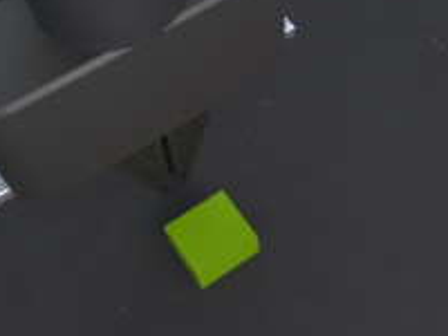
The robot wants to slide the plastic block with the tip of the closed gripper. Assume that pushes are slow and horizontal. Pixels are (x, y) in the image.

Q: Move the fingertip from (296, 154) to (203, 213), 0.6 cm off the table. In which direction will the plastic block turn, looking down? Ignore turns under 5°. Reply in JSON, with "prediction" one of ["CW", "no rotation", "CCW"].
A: {"prediction": "CCW"}
